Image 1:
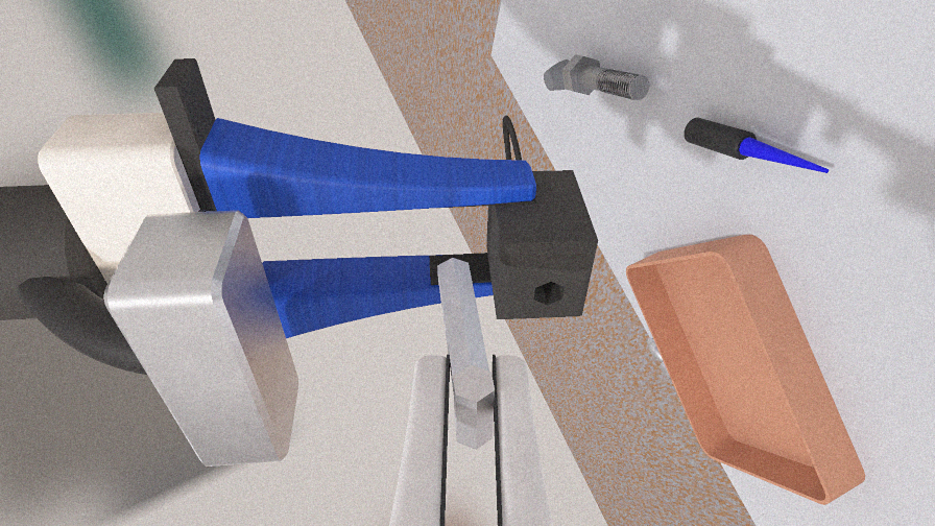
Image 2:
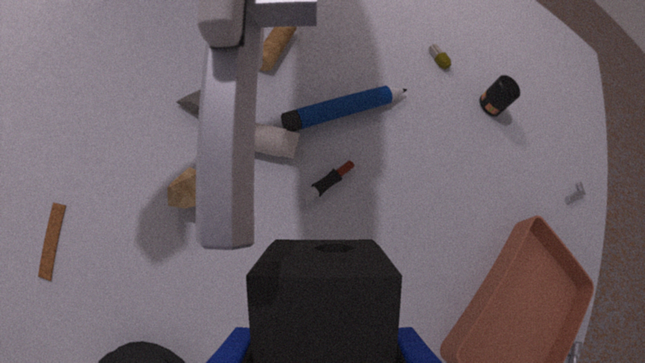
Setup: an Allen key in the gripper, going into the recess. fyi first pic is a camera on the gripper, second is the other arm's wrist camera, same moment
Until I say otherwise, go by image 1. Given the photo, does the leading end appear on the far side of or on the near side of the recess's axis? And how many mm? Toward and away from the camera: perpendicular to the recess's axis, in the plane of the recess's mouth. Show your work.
Image 1: leading end at [452, 269], recess at [549, 293]
Image 2: leading end at [224, 245], recess at [334, 248]
Let g be the gap along the axis, d the offset away from image 1's camera, and s the offset to the right in image 1
s ≈ -24.9 mm
In image 1 it looks -11.5 mm out along the axis: 0.73 g + 0.68 d + 0.07 s = -11.5
In image 2 it looks -16.2 mm across the axis (right is positive): 0.98 d - 0.2 s = -16.2
Solving: g = 6.8 mm, d = -21.6 mm
Answer: 21.6 mm to the near side

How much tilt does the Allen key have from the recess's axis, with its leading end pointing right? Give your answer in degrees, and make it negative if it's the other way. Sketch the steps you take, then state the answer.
Leading end at [452, 269]
30 mm back along its center line: [467, 361]
If it were straight, that would be at [458, 362]
The difference has a component of 8.9 px right
At about 4.53 px/mm, that's 8.9 / 4.53 = 2.0 mm
Its rear end leans asin(2.0 / 30) = 4° that way, so its leading end points left
Answer: -4

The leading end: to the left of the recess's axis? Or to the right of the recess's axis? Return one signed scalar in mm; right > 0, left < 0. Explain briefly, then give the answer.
Leading end at [452, 269], recess at [549, 293]
Gap along the axis ≈ 6.6 mm
Pushed straight in, it lands at [451, 252]
Its miss has a component of 89.5 px left
Scale that way ≈ 3.59 px/mm
Offset = 89.5 / 3.59 = 24.9 mm
Answer: -24.9
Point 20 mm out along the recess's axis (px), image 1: [561, 347]
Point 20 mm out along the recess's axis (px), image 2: [334, 162]
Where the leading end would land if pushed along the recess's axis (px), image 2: [227, 287]
